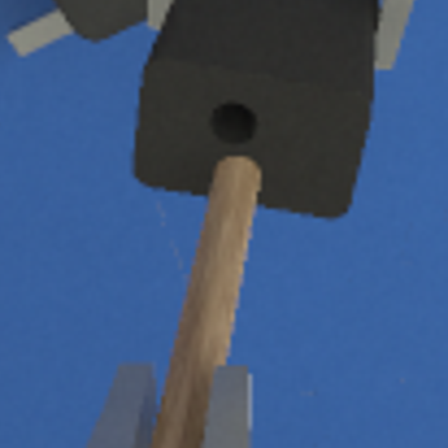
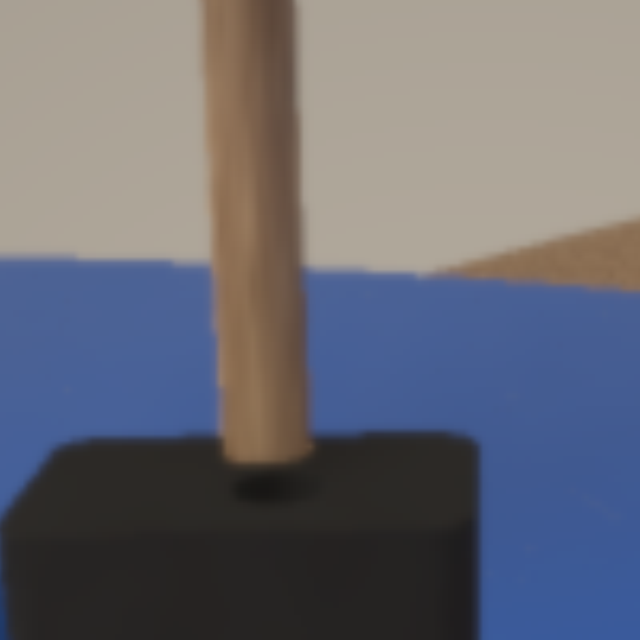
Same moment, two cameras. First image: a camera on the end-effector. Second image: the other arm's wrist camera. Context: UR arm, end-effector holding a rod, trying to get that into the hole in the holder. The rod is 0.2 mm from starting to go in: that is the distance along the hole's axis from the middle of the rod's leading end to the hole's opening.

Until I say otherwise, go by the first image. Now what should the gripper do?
Shift the rod 2.0 mm to the left and 7.1 mm toward the viewer. Then push it straight in.
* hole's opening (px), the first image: (233, 123)
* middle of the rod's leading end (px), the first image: (237, 174)
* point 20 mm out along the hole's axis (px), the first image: (210, 215)
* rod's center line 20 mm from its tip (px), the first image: (217, 270)
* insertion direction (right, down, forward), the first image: [0.07, -0.67, 0.73]
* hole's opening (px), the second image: (278, 487)
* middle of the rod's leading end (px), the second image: (267, 450)
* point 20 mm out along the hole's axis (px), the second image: (265, 161)
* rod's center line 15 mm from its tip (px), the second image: (256, 223)
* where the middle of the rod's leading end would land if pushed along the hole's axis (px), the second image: (267, 452)
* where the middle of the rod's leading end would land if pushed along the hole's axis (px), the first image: (238, 174)
